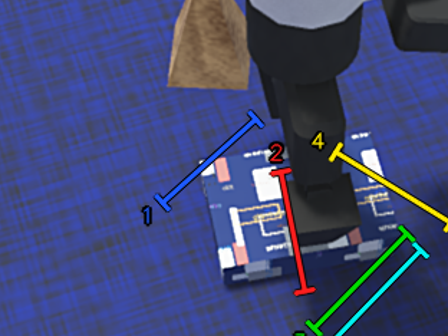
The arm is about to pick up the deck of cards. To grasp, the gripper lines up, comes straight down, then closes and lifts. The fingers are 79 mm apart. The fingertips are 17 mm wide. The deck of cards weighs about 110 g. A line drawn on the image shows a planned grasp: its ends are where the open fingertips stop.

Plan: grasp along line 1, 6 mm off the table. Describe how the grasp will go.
A finger catches its edge, and pushes it aside.
